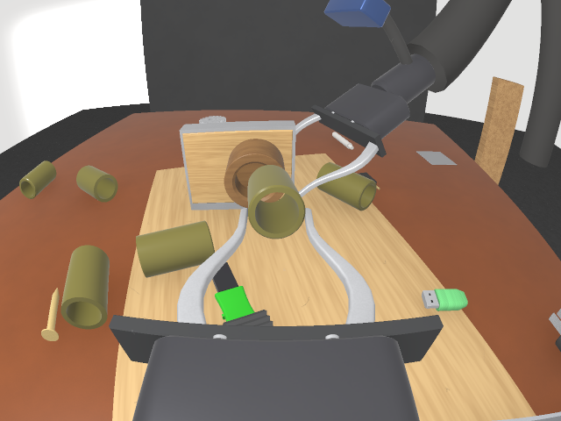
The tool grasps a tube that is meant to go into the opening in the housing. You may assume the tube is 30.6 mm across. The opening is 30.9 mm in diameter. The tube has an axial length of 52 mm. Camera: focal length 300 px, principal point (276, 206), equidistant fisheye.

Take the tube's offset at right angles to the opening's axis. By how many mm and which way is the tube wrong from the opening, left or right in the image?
11 mm right
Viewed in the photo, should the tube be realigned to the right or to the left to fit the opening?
Left
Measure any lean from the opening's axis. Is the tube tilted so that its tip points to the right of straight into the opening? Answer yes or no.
no
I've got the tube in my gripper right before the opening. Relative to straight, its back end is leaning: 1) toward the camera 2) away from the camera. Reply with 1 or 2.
1
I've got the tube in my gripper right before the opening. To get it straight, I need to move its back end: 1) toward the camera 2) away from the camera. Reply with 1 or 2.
2
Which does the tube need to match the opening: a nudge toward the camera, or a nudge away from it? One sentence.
It needs a nudge away from the camera.
